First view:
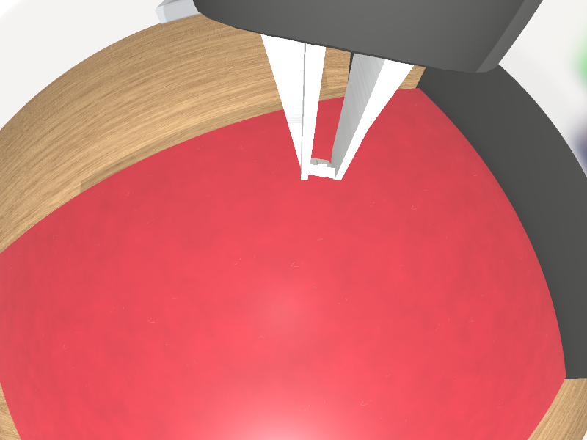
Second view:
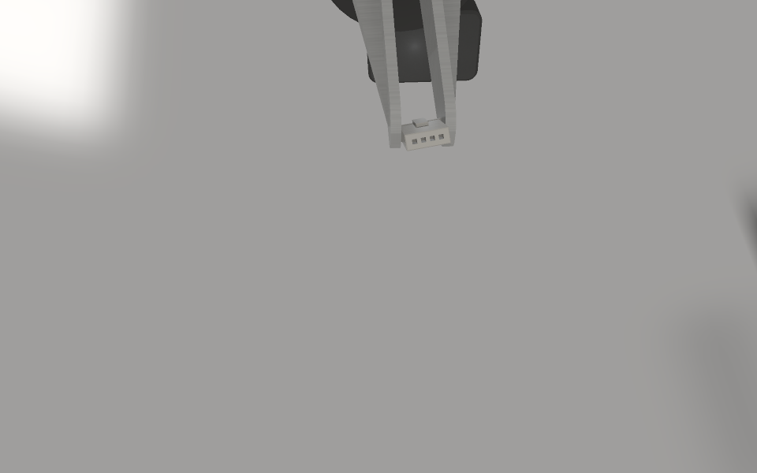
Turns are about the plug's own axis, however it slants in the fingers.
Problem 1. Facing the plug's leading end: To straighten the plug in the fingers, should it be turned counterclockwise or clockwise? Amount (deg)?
clockwise, 9°

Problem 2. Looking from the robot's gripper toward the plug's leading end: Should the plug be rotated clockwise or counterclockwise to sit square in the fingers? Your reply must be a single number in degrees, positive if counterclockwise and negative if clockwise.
9

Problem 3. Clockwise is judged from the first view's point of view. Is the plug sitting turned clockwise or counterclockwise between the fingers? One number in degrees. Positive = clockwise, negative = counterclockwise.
9

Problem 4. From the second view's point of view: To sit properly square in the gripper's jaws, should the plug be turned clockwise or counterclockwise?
clockwise
